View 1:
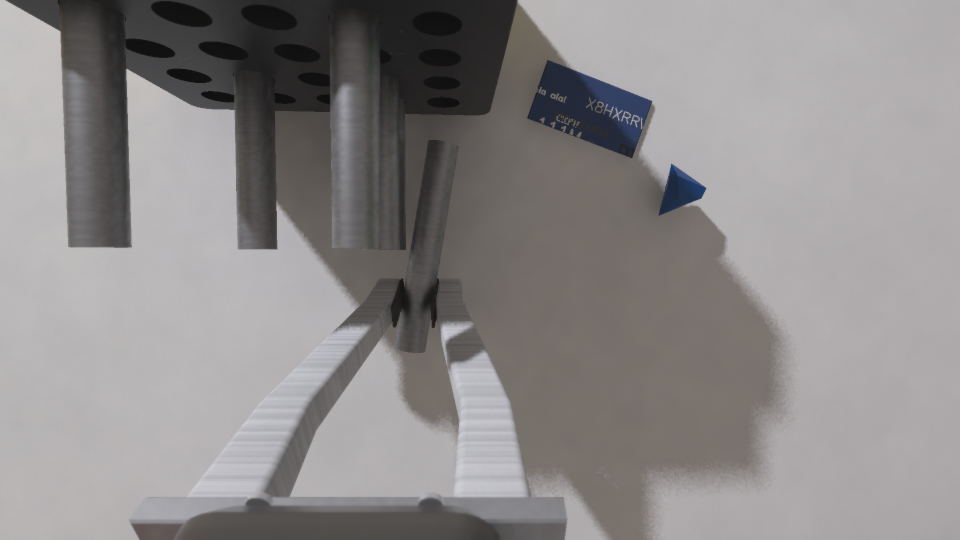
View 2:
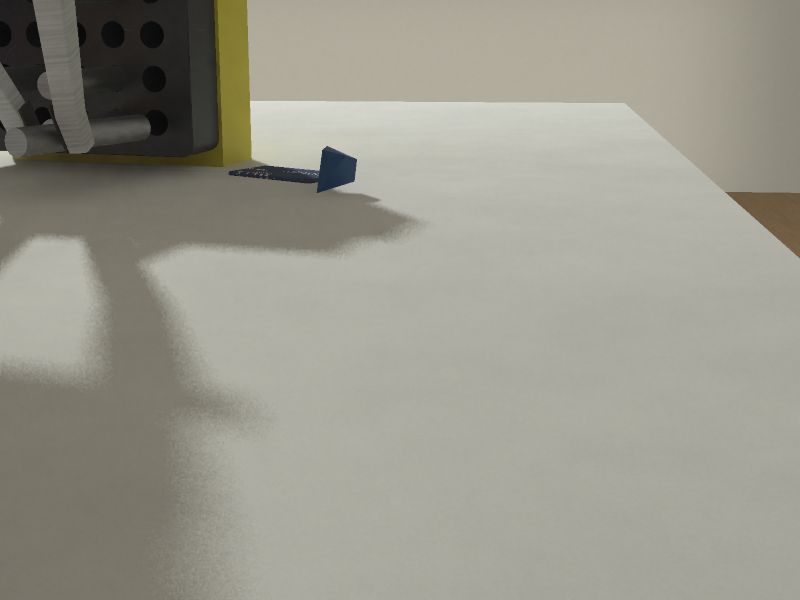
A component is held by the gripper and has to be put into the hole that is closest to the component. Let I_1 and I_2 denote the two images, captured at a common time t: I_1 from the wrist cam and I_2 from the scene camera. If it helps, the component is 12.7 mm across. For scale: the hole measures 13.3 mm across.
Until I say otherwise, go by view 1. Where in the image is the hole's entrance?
x=443, y=102
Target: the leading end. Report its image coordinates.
x=443, y=144
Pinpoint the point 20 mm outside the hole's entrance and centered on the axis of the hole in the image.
x=443, y=152
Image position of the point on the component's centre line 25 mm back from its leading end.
x=433, y=205
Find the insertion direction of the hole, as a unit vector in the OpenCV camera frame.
[0.00, -1.00, -0.04]
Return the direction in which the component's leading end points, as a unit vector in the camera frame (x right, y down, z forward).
[0.16, -0.99, -0.02]
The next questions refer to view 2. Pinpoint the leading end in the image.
x=140, y=127
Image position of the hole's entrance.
x=156, y=122
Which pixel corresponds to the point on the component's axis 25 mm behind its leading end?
x=107, y=131
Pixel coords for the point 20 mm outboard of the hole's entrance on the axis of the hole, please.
x=136, y=126
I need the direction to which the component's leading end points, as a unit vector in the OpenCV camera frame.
[0.44, -0.20, 0.88]
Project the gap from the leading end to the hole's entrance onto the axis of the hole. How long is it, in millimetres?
16.7 mm
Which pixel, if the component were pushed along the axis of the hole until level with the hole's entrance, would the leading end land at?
x=156, y=124
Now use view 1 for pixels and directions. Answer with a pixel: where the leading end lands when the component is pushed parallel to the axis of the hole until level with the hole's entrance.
x=443, y=103
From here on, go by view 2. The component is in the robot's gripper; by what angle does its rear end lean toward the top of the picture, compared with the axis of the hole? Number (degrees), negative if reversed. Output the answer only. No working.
2
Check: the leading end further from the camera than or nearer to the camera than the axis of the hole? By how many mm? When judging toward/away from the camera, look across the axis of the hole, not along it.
further, 0.1 mm
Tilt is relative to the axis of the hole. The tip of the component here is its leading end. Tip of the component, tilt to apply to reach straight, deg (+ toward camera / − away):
-9°
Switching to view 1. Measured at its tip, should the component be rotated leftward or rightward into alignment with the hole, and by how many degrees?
Leftward, 9°
